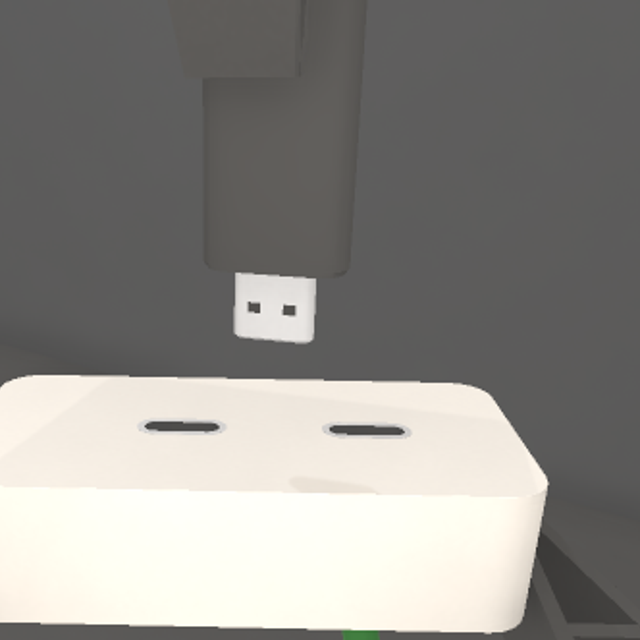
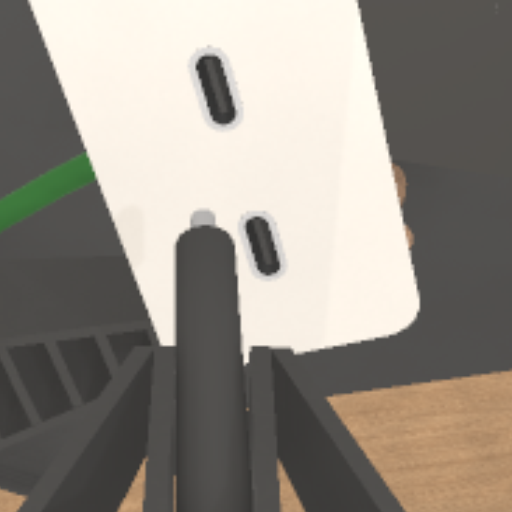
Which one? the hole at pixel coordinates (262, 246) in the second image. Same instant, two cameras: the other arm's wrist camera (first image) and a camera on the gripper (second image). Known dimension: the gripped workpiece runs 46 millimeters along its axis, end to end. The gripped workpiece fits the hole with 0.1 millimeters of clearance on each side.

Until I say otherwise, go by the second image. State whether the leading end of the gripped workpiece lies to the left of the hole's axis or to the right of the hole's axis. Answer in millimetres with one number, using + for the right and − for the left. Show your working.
Tip at (203, 241), hole at (262, 246)
Gap along the axis ≈ 11.9 mm
Pushed straight in, it lands at (203, 175)
Its miss has a component of 57.4 px to the left
Scale that way ≈ 8.97 px/mm
Offset = 57.4 / 8.97 = 6.4 mm
So: -6.4

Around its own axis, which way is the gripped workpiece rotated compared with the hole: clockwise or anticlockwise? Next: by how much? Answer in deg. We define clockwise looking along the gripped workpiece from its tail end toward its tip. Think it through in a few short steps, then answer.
Across its tip, its midline runs from (190, 241) to (215, 241)
Matched to the hole, that would run from (191, 244) to (214, 238)
So it's rolled about 15° clockwise
So: Clockwise, 15 degrees

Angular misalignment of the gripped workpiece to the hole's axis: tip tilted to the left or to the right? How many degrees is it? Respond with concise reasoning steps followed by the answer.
Tip at (203, 241)
30 mm back along its center line: (211, 455)
If it were straight, that would be at (202, 457)
The difference has a component of 8.5 px to the right
At about 12.03 px/mm, that's 8.5 / 12.03 = 0.7 mm
Its tail end leans asin(0.7 / 30) = 1° that way, so its tip points to the left
So: Left, 1 degree

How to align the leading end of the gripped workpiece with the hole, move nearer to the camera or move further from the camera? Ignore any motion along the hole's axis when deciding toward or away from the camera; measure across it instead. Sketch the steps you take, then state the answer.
The second image: tip at (203, 241), hole at (262, 246)
The first image: tip at (273, 337), hole at (366, 430)
Let g be the gap along the axis, d the offset away from the second image's camera, and s the offset to the right in the second image
s ≈ -6.4 mm
In the second image it looks -0.9 mm out along the axis: 0.6 g + 0.8 d + 0.03 s = -0.9
In the first image it looks 8.7 mm out along the axis: 0.92 g - 0.03 d + 0.4 s = 8.7
Solving: g = 11.9 mm, d = -9.8 mm
So: Further
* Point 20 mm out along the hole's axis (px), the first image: (381, 252)
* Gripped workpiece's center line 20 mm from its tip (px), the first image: (279, 130)
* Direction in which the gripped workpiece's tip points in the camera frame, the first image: [-0.01, 0.92, 0.40]
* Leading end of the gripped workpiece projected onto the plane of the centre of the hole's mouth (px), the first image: (270, 443)
